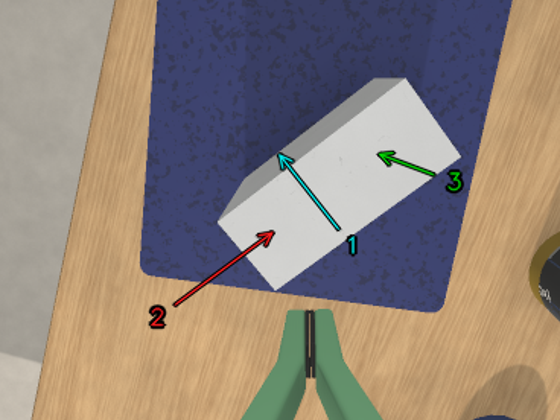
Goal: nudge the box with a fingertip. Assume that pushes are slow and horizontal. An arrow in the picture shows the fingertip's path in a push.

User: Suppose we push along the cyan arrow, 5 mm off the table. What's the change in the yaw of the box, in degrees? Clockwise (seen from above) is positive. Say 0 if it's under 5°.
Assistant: 46
